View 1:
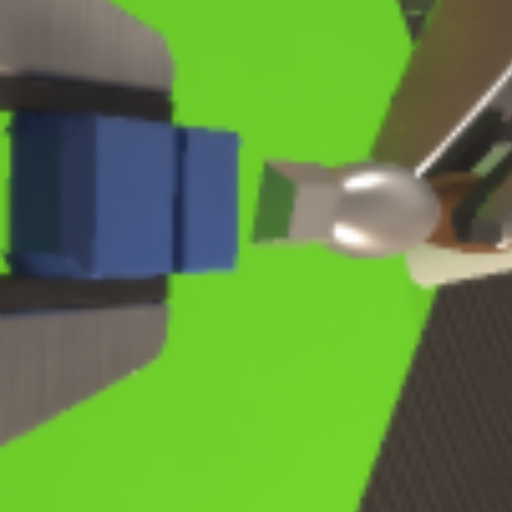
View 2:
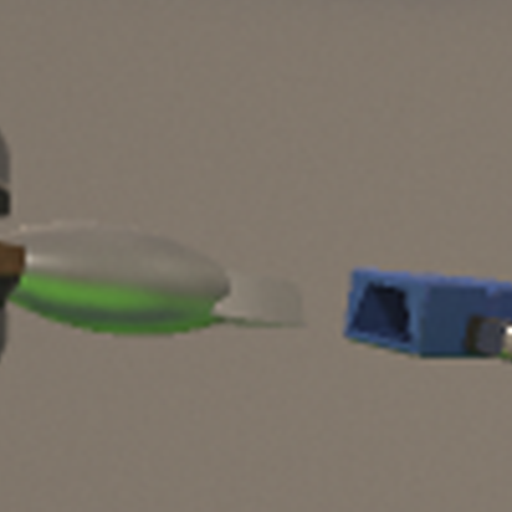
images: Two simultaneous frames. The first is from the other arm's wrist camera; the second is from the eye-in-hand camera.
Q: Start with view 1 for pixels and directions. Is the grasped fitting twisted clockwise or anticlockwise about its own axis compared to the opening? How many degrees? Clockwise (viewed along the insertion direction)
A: 10° anticlockwise

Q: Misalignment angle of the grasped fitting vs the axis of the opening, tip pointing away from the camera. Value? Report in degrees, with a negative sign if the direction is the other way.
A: 4

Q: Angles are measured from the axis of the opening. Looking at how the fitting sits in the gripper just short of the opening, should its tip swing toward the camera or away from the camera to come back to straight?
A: Its tip should swing 4° toward the camera.
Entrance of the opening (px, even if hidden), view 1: (201, 200)
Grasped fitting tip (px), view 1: (274, 206)
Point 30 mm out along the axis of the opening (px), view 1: (346, 205)
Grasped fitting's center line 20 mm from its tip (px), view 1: (373, 210)
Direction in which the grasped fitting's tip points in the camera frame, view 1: [-0.34, 0.03, -0.94]
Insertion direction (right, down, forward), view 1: [-0.26, 0.04, -0.96]
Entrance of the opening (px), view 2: (383, 311)
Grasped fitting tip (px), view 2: (280, 305)
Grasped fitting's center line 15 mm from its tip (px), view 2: (159, 287)
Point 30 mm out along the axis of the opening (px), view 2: (149, 298)
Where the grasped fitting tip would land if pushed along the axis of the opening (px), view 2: (381, 311)
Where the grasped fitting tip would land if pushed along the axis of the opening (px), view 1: (201, 204)
